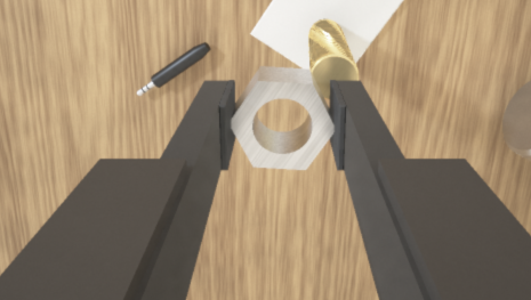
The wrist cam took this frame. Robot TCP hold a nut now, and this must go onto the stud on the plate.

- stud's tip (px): (334, 78)
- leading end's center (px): (282, 107)
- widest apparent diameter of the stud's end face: 46 px
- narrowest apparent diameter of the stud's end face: 43 px
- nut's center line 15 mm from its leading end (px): (282, 124)
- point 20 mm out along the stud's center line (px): (338, 97)
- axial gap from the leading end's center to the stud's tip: 8.2 mm
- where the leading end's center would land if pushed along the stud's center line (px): (283, 98)

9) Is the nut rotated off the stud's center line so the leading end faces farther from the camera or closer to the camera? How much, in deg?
farther, 1°

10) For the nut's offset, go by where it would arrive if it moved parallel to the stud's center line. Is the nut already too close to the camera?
No

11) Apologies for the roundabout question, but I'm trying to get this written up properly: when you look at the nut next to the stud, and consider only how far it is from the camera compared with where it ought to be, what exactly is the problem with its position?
It's too far from the camera
